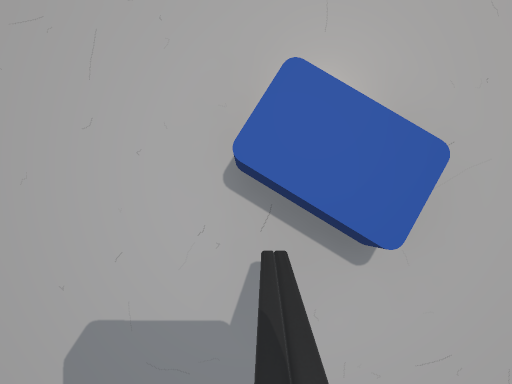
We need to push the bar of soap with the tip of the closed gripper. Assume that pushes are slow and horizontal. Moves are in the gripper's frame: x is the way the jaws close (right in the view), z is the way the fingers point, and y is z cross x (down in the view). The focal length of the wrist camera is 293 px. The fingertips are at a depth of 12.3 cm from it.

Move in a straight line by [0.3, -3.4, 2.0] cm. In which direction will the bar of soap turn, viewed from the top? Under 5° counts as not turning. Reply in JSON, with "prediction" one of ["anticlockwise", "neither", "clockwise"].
{"prediction": "clockwise"}

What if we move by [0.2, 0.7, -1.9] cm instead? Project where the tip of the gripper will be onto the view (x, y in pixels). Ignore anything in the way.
[281, 302]
